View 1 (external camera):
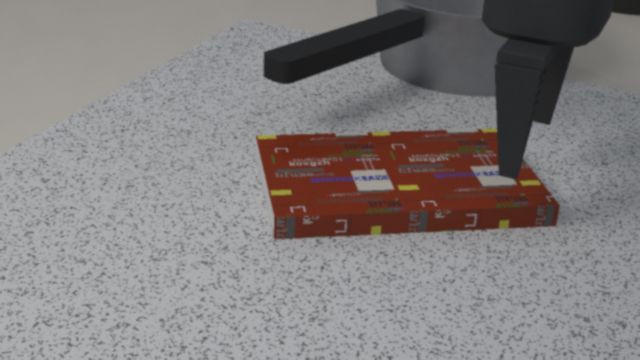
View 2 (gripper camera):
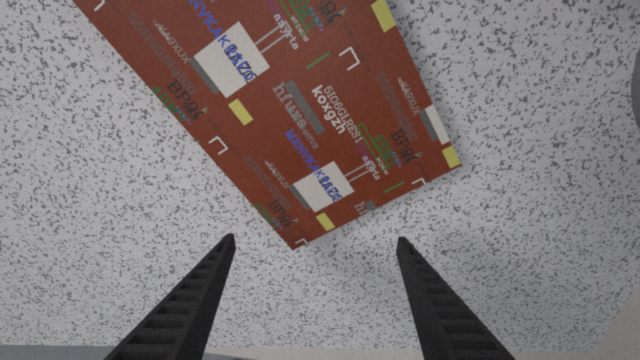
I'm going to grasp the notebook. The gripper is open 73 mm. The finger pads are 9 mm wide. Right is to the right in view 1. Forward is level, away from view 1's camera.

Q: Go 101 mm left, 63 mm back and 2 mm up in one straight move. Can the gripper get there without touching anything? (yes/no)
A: yes
